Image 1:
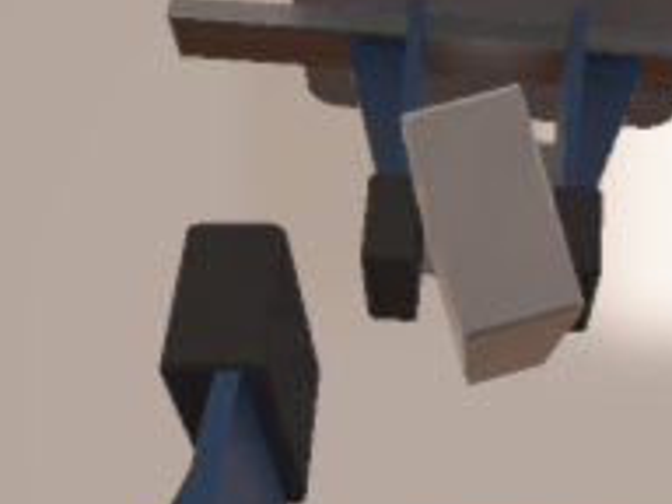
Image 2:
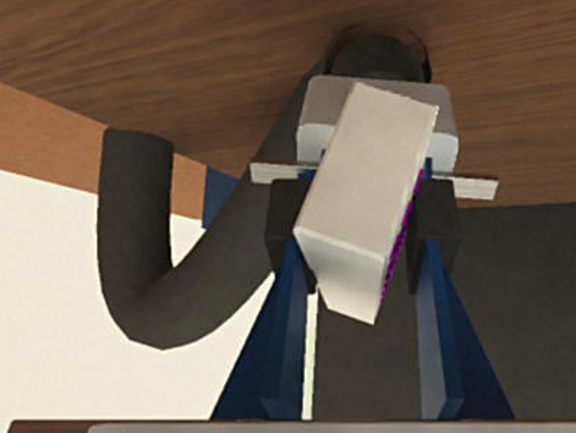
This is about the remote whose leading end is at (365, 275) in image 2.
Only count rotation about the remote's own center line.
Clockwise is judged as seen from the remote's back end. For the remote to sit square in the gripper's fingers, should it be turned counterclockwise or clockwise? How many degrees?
counterclockwise, 20 degrees

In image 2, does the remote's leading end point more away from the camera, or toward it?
away

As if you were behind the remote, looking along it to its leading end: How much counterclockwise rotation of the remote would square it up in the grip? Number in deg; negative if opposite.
20

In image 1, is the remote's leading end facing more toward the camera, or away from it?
toward
